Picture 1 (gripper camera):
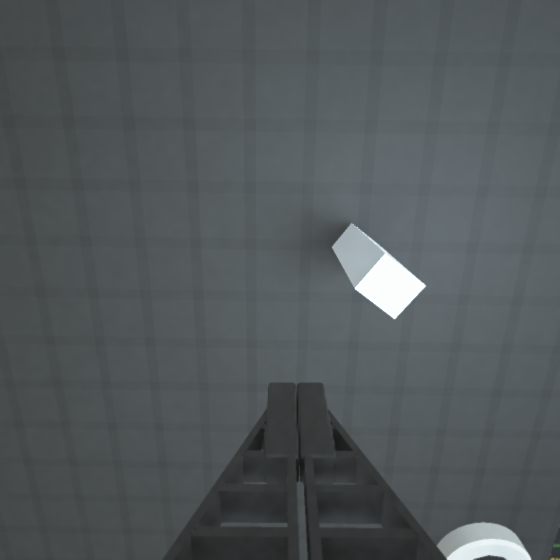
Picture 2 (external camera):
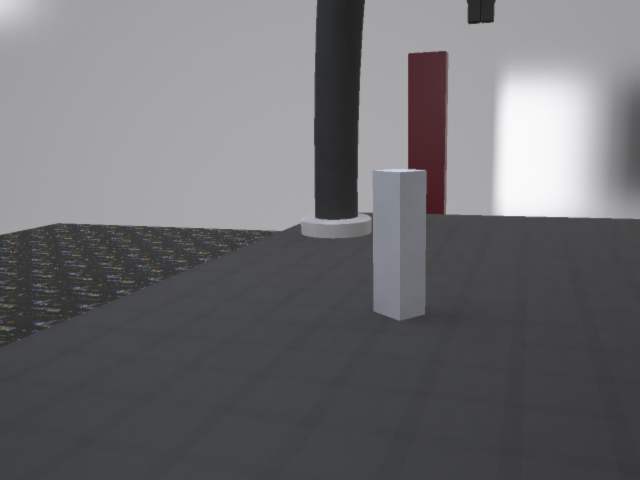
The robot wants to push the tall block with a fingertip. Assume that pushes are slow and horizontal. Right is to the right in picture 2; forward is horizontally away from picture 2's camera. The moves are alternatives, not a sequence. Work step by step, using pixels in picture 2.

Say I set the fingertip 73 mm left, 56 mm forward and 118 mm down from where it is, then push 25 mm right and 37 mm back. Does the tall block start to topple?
Center of mass: (399, 243)
Path: (360, 201) to (400, 206)
The push is 75 mm up, and the edge of the base is 14 mm past the center of mass.
Tipping takes table friction over about 0.2, and most tables have more.
Answer: Yes.

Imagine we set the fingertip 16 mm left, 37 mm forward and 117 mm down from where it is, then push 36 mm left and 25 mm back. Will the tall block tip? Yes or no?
Center of mass: (399, 243)
Path: (441, 201) to (395, 206)
The push is 76 mm up, and the edge of the base is 12 mm past the center of mass.
Tipping takes table friction over about 0.2, and most tables have more.
Answer: Yes
